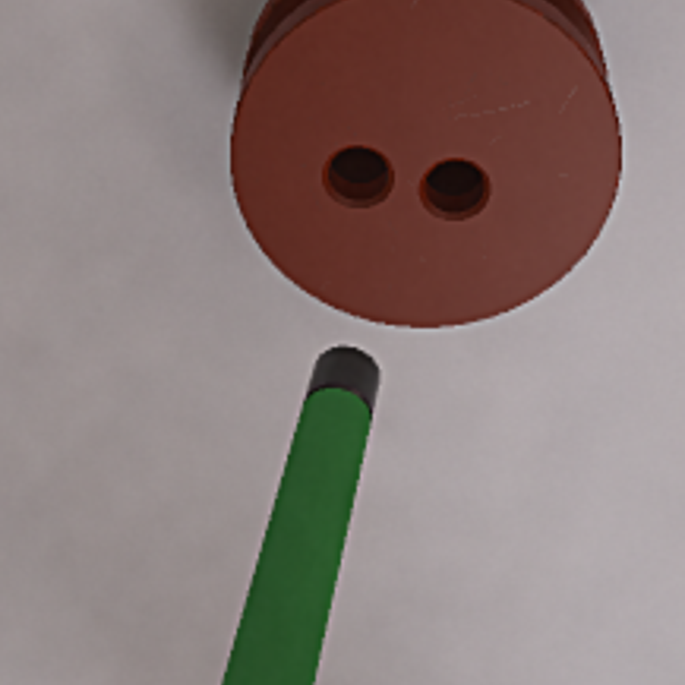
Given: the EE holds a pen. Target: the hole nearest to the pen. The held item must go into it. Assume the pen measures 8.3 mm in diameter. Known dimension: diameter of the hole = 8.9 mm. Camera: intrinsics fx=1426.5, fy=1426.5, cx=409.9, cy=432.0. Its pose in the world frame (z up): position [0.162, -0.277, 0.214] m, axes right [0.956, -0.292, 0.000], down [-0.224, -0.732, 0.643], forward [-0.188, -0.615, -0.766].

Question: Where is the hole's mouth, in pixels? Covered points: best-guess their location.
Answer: [358, 177]
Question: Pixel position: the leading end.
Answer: [348, 370]
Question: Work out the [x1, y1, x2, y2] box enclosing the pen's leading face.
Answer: [322, 348, 373, 391]
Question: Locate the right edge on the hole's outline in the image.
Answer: [388, 179]
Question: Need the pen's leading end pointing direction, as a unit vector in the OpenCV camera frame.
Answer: [0.11, -0.59, 0.80]
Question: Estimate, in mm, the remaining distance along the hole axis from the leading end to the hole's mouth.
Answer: 45.0 mm
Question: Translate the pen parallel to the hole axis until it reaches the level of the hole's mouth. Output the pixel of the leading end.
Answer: [358, 181]
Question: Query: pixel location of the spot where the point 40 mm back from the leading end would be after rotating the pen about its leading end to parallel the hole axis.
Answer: [334, 614]
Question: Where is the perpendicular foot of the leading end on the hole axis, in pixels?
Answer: [347, 365]
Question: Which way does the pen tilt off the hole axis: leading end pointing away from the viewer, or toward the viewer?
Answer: Away
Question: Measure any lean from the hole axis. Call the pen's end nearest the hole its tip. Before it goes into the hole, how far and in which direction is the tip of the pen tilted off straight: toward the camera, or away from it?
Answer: 3° away from the camera
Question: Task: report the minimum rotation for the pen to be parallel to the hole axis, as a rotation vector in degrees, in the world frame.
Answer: [5, 5, 0]
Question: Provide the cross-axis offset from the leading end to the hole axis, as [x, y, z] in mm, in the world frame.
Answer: [0.2, 0.7, 0.0]
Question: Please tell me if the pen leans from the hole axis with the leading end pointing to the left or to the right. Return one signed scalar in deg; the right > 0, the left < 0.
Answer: 6
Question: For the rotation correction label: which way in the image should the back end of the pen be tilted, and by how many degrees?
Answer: Right, 6°
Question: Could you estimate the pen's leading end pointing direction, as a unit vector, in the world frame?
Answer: [0.08, -0.10, -0.99]
